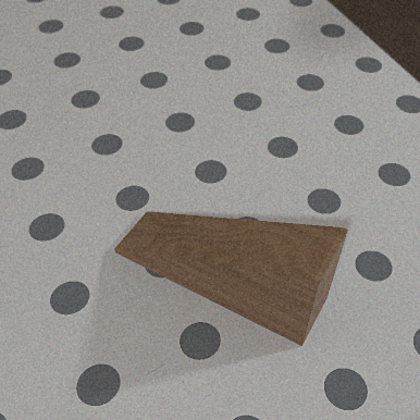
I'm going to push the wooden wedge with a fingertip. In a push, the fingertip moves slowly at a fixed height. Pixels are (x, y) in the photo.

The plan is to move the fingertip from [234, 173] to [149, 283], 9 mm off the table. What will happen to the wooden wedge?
It slides, and turns counterclockwise by about 40° (seen from above).
